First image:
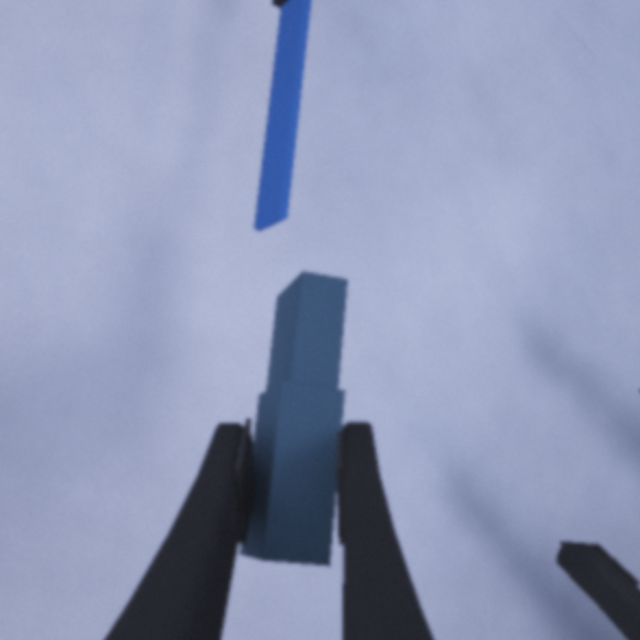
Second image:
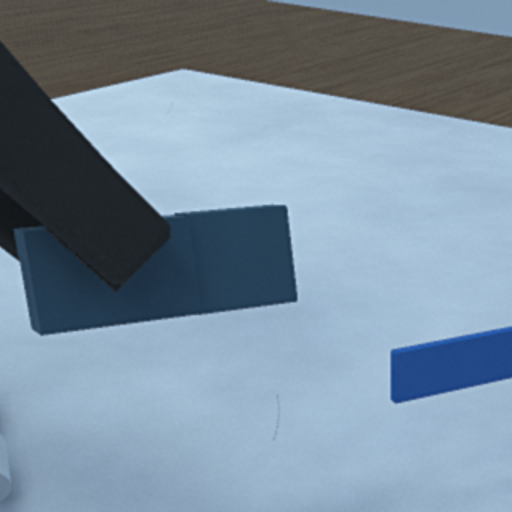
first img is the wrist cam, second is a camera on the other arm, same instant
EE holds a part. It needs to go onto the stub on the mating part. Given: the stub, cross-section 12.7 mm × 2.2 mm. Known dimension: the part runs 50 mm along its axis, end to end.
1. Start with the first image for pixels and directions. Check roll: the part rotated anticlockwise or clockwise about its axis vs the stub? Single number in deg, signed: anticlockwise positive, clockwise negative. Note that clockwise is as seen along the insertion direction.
15.9
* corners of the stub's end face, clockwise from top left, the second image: (390, 353), (392, 355), (392, 401), (390, 399)
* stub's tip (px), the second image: (391, 377)
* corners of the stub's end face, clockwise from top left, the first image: (256, 230), (280, 219), (284, 220), (260, 231)
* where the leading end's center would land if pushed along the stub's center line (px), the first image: (321, 183)
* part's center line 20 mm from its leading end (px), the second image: (188, 263)
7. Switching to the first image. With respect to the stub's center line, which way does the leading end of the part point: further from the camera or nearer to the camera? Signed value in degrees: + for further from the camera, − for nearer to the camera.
1.6
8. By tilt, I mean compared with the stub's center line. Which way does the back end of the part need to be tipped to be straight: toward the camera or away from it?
The back end needs to be tipped away from the camera.
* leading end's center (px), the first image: (310, 287)
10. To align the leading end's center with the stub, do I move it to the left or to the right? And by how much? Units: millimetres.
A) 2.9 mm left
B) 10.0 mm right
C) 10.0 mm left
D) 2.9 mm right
C
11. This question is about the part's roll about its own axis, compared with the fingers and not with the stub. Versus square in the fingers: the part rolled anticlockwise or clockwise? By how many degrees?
18.8 degrees clockwise
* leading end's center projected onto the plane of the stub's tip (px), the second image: (380, 239)
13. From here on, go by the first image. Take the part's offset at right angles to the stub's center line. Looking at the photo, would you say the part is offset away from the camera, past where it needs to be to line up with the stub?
No
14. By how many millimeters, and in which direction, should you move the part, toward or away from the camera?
29.5 mm away from the camera
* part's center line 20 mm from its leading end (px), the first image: (300, 390)
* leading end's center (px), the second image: (285, 252)
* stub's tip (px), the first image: (269, 225)
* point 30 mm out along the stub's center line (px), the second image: (263, 404)
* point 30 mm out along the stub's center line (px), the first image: (255, 351)
